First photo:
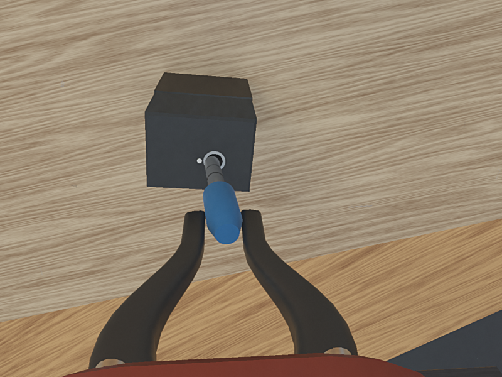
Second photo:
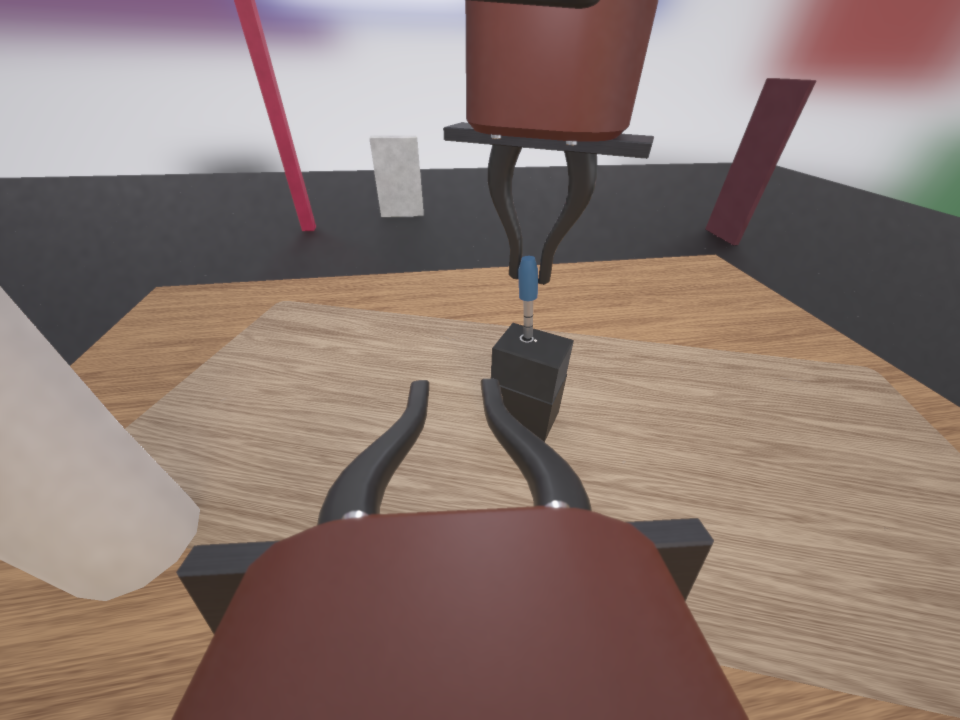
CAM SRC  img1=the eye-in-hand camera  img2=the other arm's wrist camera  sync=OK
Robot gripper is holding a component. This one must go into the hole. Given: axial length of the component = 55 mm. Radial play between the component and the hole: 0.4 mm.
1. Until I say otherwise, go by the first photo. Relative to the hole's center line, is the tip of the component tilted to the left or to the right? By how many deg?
6° left
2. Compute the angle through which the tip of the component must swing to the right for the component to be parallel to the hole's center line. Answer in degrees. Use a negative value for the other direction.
6
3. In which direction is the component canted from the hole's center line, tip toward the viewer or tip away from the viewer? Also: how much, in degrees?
1° away
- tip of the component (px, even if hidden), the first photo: (211, 162)
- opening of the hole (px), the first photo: (214, 161)
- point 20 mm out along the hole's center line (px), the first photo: (213, 182)
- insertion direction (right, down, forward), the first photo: [-0.07, -0.47, 0.88]
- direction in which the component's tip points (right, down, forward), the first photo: [-0.17, -0.46, 0.87]
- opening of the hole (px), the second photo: (526, 338)
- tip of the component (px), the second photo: (528, 336)
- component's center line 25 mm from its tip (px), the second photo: (528, 303)
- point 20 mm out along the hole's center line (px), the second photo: (529, 313)
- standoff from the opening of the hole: 2.0 mm
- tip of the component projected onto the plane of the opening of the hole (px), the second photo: (527, 339)
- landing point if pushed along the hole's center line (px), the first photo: (211, 160)
